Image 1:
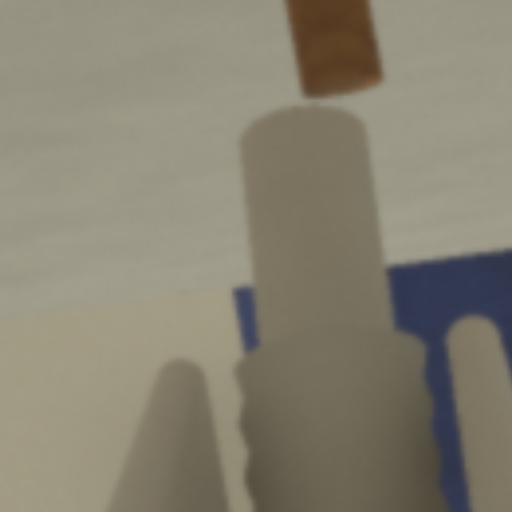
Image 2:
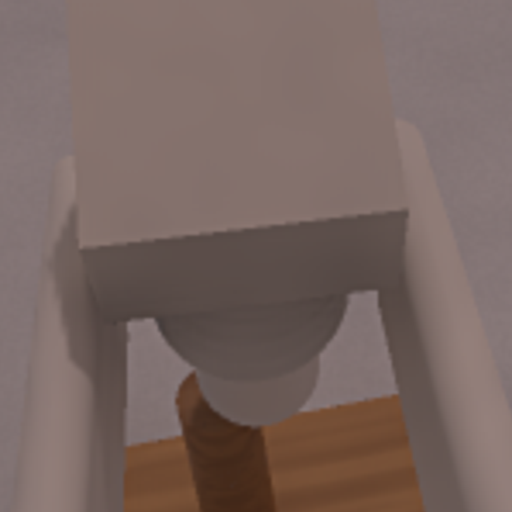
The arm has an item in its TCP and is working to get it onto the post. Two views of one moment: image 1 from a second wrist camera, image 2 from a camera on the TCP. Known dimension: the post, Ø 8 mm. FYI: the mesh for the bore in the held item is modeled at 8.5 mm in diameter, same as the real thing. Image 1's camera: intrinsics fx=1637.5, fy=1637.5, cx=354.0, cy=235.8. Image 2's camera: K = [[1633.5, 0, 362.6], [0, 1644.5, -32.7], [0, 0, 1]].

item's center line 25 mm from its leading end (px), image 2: (249, 274)
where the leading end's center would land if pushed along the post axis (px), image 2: (261, 387)
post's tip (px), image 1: (343, 87)
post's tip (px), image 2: (215, 397)
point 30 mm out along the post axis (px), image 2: (174, 193)
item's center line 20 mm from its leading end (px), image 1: (326, 332)
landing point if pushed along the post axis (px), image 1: (295, 97)
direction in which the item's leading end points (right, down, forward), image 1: [-0.12, -0.90, 0.41]
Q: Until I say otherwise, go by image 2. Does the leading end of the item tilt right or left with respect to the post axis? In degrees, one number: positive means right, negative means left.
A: -1
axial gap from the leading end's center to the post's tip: 3.7 mm
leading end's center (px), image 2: (258, 365)
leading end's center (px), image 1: (302, 135)
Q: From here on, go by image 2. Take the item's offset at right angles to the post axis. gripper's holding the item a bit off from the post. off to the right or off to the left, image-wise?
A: to the right
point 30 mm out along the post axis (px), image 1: (402, 402)
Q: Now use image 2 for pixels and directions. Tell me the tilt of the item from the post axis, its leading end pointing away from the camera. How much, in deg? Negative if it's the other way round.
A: 19
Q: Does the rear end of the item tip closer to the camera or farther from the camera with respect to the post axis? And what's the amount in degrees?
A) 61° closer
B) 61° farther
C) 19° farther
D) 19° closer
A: D
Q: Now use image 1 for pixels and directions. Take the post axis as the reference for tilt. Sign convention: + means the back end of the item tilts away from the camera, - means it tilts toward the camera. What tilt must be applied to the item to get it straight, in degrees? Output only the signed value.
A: +19
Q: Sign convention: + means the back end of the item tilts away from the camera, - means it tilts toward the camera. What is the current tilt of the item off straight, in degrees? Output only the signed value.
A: -19
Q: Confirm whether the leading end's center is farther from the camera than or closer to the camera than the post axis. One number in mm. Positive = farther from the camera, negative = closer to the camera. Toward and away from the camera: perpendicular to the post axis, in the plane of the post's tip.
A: 0.4
